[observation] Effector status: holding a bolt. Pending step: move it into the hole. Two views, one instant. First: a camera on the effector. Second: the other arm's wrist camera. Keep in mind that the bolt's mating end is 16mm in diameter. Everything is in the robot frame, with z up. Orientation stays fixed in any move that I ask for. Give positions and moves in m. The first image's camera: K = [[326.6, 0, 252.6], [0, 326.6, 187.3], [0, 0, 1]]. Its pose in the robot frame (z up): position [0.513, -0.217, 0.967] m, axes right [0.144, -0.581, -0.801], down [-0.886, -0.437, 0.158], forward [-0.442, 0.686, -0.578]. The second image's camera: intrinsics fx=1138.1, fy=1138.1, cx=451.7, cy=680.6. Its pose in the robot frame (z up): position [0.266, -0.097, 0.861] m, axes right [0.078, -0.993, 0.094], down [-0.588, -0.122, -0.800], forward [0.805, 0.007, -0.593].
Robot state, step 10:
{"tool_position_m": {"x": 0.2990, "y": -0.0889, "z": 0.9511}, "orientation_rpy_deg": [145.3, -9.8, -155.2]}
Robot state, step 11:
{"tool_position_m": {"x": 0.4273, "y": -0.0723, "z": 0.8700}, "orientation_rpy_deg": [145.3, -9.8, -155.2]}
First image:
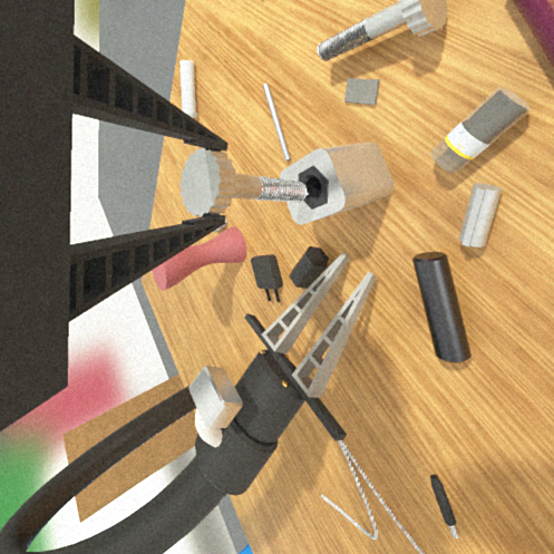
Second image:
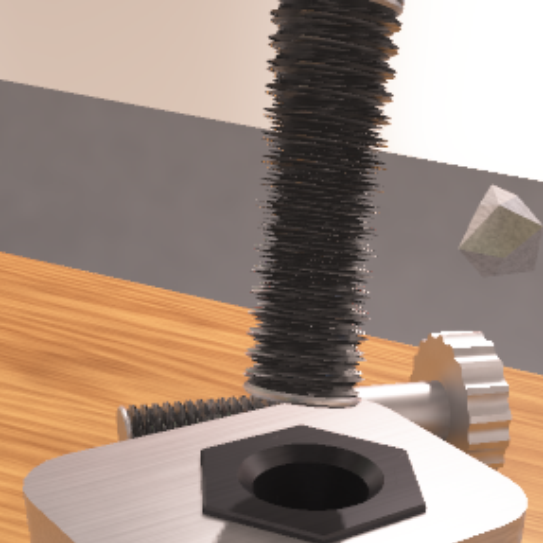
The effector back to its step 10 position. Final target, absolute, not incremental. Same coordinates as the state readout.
{"x": 0.2990, "y": -0.0889, "z": 0.9511}

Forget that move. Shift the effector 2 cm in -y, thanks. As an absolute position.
{"x": 0.4273, "y": -0.0923, "z": 0.8700}
